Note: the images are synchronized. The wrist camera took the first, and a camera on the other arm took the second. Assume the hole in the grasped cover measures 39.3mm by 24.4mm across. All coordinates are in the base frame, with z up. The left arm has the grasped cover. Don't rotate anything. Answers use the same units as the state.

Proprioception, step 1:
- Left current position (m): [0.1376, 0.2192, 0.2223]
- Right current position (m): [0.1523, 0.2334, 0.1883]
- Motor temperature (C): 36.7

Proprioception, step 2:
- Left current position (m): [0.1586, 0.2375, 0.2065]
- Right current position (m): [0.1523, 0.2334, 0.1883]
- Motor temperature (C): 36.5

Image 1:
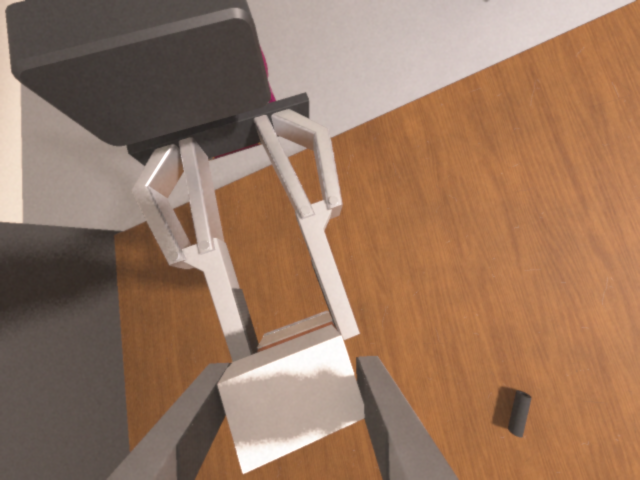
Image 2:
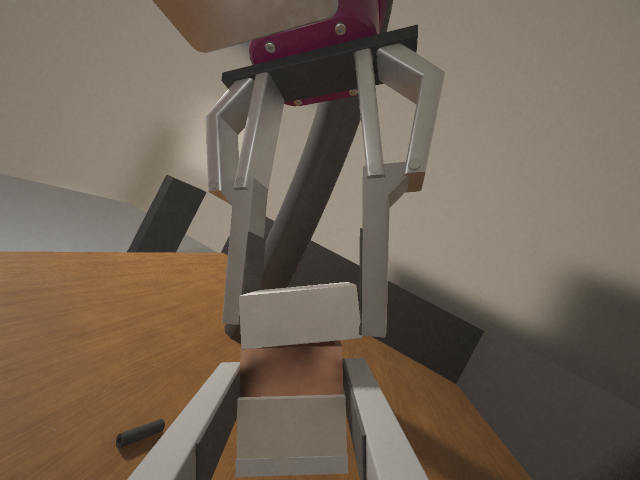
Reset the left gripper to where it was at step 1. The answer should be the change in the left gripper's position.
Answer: [-0.0210, -0.0183, 0.0158]
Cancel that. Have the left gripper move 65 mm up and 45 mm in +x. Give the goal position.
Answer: [0.2036, 0.2375, 0.2715]
